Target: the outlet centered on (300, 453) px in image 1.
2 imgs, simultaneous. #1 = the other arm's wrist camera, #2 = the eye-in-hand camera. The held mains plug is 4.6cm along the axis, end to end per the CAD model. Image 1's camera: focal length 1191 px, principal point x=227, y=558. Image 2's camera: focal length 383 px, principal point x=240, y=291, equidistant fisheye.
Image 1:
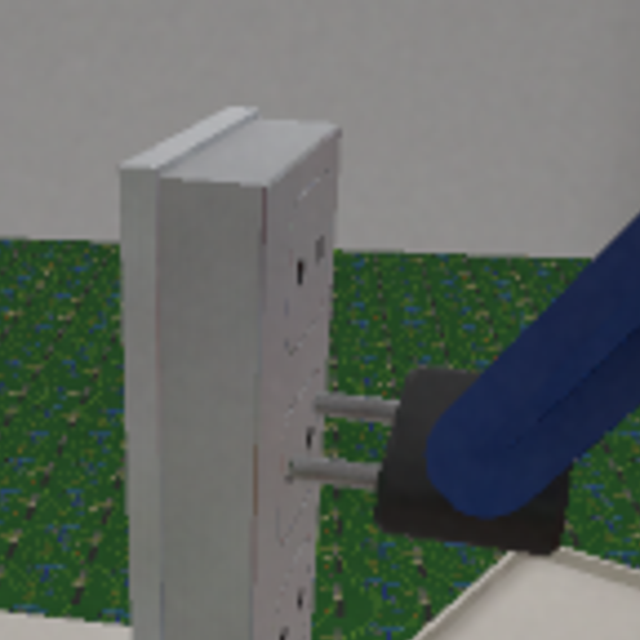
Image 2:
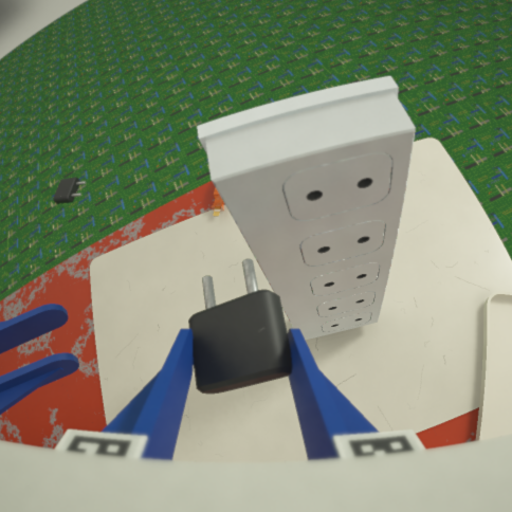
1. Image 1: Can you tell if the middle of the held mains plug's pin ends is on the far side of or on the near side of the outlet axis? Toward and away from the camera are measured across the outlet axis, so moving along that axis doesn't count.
Near side

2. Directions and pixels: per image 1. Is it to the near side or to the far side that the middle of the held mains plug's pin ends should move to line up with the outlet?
Far side

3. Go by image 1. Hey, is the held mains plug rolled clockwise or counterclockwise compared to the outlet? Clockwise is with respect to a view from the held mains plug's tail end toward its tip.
Counterclockwise

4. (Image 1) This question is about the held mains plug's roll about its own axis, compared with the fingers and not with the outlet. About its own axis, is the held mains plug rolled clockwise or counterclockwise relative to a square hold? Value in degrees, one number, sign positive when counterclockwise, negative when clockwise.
30

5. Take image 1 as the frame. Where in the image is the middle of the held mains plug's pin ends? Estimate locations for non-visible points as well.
x=304, y=434

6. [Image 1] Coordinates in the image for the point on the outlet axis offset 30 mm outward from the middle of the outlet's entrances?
x=433, y=471

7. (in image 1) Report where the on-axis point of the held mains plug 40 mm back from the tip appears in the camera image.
x=534, y=462

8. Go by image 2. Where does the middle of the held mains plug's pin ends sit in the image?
x=226, y=269

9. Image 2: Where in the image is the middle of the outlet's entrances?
x=343, y=244

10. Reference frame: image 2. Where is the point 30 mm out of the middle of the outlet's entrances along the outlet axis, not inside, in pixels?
x=361, y=305

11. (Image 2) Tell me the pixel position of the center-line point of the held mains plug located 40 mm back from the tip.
x=242, y=368

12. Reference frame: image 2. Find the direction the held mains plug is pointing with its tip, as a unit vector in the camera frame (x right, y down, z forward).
[-0.15, -0.91, 0.39]

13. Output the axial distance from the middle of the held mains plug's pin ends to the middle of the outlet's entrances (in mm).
10.6 mm

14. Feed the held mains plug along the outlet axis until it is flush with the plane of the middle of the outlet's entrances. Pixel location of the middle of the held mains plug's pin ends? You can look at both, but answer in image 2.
x=223, y=246

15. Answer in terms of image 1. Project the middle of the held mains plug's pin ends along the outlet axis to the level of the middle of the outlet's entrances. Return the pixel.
x=246, y=426

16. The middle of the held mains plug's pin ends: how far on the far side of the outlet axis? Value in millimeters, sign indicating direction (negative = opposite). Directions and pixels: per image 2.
-23.9

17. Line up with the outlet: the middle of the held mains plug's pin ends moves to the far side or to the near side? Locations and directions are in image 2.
Far side
